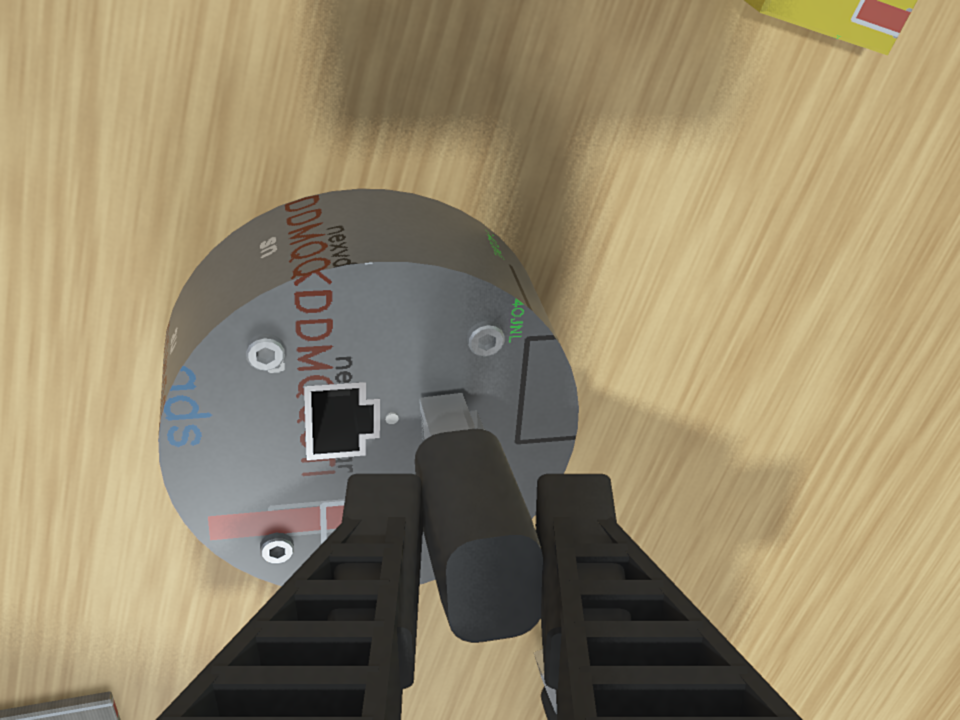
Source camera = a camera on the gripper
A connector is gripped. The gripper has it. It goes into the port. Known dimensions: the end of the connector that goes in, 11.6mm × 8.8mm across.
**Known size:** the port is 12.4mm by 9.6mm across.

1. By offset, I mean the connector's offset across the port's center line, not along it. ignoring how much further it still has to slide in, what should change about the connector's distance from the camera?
make it closer
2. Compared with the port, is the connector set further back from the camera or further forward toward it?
Further back
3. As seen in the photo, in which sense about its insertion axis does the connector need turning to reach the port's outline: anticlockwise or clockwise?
clockwise
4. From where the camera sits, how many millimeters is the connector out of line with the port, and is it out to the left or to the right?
15.8 mm, to the right
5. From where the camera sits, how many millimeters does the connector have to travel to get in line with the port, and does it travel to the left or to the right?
15.8 mm, to the left
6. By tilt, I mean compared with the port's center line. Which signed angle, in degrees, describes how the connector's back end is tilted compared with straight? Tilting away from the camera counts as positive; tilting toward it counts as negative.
-9°
